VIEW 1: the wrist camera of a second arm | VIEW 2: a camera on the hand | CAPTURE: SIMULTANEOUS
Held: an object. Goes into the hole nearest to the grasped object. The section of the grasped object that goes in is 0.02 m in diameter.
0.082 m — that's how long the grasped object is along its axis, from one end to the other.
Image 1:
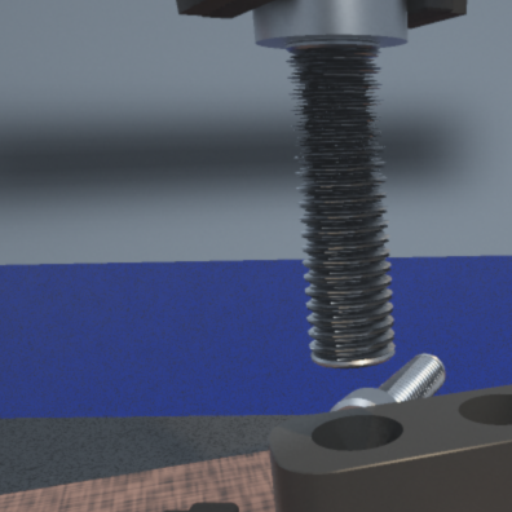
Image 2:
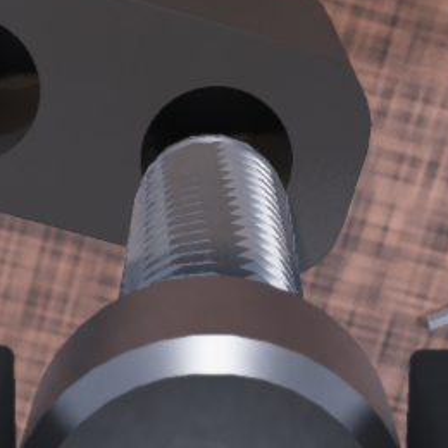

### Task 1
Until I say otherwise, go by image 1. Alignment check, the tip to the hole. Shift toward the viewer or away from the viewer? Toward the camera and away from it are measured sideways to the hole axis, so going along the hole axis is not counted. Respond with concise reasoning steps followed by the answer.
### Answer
Image 1: tip at (353, 356), hole at (357, 431)
Image 2: tip at (211, 206), hole at (216, 160)
Let g be the gap along the axis, d the offset away from image 1's camera, and s the offset to the right in image 1
s ≈ 0.2 mm
In image 1 it looks 17.3 mm out along the axis: 0.92 g + 0.38 d = 17.3
In image 2 it looks 5.9 mm out along the axis: 0.27 g + 0.85 d - 0.46 s = 5.9
Solving: g = 18.3 mm, d = 1.2 mm
So: Toward

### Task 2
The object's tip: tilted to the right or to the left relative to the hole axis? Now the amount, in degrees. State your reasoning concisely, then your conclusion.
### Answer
Tip at (353, 356)
50 mm back along its center line: (338, 131)
If it were straight, that would be at (338, 131)
The difference has a component of 0.0 px to the right
At about 4.76 px/mm, that's 0.0 / 4.76 = 0.0 mm
Its back end leans asin(0.0 / 50) = 0° that way
So: 0 degrees

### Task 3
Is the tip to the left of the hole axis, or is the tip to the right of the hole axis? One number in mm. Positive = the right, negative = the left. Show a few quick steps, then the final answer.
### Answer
Tip at (353, 356), hole at (357, 431)
Gap along the axis ≈ 18.2 mm
Pushed straight in, it lands at (358, 429)
Its miss has a component of 0.7 px to the right
Scale that way ≈ 4.27 px/mm
Offset = 0.7 / 4.27 = 0.2 mm
So: 0.2

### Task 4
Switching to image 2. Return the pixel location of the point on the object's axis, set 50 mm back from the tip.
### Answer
(210, 365)

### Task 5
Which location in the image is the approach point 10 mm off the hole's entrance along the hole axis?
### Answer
(216, 180)

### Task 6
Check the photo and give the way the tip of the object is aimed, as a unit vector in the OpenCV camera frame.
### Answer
[-0.01, -0.19, 0.98]

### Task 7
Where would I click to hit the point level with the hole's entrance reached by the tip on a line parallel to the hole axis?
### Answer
(211, 167)
